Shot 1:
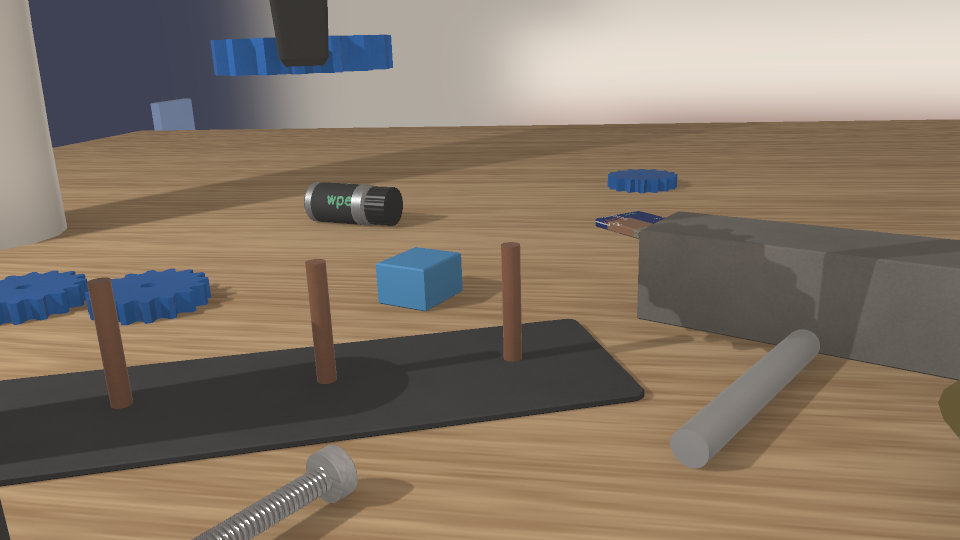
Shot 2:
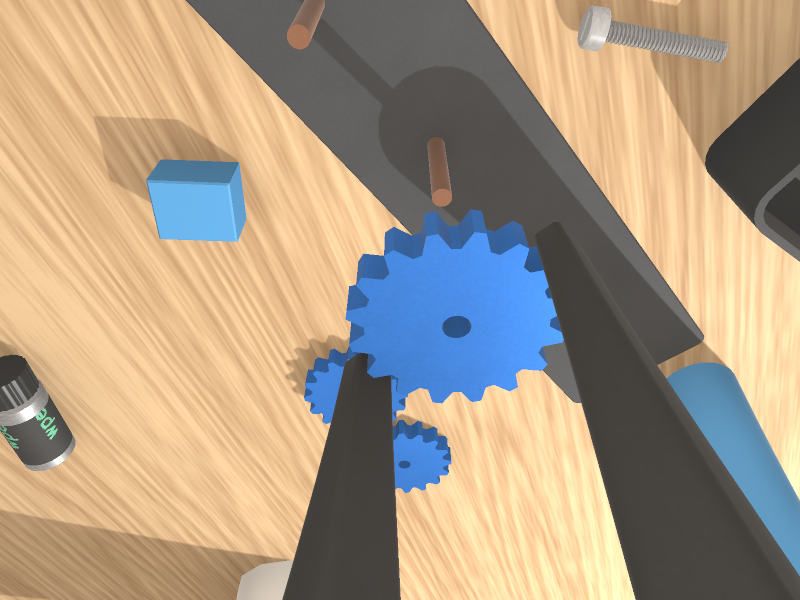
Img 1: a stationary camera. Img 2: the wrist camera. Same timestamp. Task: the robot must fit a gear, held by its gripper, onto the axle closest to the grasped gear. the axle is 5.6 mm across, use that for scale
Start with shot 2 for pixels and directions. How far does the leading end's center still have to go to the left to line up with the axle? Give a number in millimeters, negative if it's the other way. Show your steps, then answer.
Leading end at (453,301), axle at (442,197)
Gap along the axis ≈ 50.6 mm
Pushed straight on, it lands at (440,188)
Its miss has a component of 0.1 px to the left
Scale that way ≈ 3.64 px/mm
Offset = 0.1 / 3.64 = 0.0 mm
=> 0.0
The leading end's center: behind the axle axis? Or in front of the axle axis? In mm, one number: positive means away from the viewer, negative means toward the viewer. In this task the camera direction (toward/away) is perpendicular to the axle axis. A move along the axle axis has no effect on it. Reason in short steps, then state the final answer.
Shot 2: leading end at (453,301), axle at (442,197)
Shot 1: leading end at (305,71), axle at (315,261)
Let g be the gap along the axis, d the offset away from shot 2's camera, and s the offset to the right in shot 2
s ≈ 0.0 mm
In shot 2 it looks 21.7 mm out along the axis: 0.48 g + 0.88 d = 21.7
In shot 1 it looks 48.3 mm out along the axis: 0.96 g + 0.14 d - 0.22 s = 48.3
Solving: g = 50.8 mm, d = -3.0 mm
=> -3.0
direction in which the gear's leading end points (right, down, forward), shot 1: [0.03, 0.96, 0.29]
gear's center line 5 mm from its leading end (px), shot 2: (455,317)
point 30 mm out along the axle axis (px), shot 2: (448,258)
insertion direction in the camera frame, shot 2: [0.00, -0.61, 0.79]
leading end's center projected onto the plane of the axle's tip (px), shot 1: (324,262)
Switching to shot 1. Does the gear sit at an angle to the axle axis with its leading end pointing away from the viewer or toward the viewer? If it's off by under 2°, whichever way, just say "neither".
neither
